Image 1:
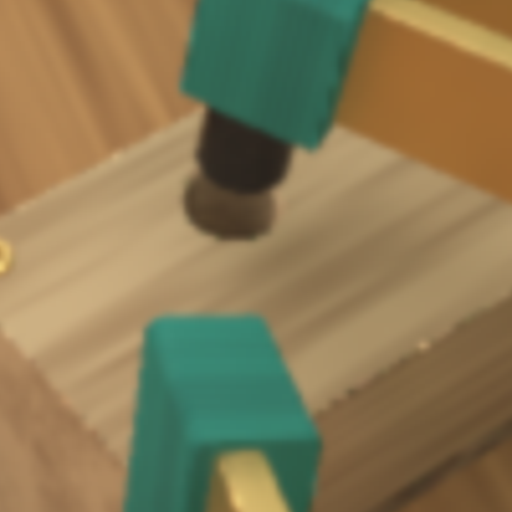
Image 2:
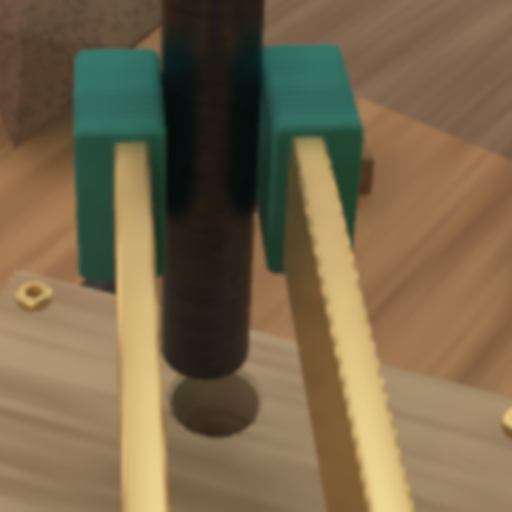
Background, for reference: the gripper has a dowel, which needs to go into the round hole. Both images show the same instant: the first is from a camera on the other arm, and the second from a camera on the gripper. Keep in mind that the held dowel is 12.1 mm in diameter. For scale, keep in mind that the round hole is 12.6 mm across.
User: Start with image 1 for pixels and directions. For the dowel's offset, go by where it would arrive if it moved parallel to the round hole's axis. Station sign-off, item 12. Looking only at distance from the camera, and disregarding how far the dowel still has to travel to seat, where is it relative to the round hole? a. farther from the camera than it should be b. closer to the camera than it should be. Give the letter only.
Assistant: b
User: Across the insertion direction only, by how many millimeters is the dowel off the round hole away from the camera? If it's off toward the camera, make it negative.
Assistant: -1.8 mm
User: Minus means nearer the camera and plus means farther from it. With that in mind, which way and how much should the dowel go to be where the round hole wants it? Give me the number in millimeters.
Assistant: +1.8 mm
